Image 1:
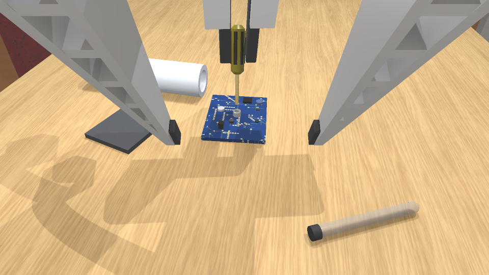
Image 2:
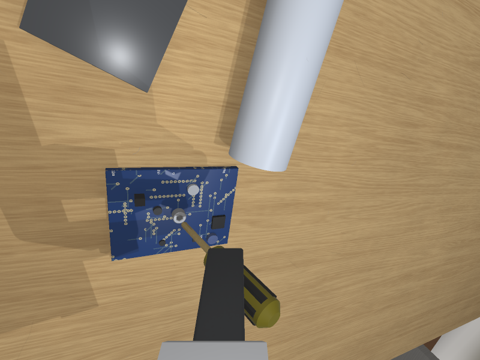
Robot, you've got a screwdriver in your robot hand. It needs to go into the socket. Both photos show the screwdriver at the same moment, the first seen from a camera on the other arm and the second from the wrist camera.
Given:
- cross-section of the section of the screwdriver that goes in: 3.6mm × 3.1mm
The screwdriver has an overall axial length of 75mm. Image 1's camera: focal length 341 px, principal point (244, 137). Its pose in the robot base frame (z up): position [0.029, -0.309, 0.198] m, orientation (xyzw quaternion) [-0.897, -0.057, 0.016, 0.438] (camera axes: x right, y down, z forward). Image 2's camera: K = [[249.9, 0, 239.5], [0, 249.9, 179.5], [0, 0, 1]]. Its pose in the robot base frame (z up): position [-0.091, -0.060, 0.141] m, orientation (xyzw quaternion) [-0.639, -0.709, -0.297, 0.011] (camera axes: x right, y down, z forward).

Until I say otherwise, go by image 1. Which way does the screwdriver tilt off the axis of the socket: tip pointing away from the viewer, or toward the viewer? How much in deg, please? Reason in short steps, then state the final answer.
If it were straight, the screwdriver would be seen about 57° from end-on
It's seen about 73° from end-on
Its tail end leans 73 - 57 = 16° away from the viewer, so its tip points toward the viewer
Answer: toward, 16°
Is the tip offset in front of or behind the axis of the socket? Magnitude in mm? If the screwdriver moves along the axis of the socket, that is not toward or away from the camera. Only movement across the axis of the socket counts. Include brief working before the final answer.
Image 1: tip at (236, 104), socket at (236, 110)
Image 2: tip at (183, 223), socket at (179, 218)
Let g be the gap along the axis, d the offset away from image 1's camera, and s the offset to the right in image 1
s ≈ -0.1 mm
In image 1 it looks 6.2 mm out along the axis: 0.83 g + 0.55 d = 6.2
In image 2 it looks 0.8 mm across the axis (right is positive): 0.97 d - 0.25 s = 0.8
Solving: g = 6.9 mm, d = 0.8 mm
Answer: behind, 0.8 mm
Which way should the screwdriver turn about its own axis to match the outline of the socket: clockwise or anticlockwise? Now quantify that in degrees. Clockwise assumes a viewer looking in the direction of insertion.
Unclear from this view: somewhere between 35° clockwise and 12° anticlockwise. A closer look or another angle would help.
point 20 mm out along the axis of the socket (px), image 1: (237, 93)
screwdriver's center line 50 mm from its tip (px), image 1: (237, 53)
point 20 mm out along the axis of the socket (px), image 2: (187, 237)
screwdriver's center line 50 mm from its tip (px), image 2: (234, 278)
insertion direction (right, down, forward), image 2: [-0.40, -0.41, 0.82]
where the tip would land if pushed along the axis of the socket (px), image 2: (181, 217)
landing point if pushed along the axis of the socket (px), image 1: (236, 110)
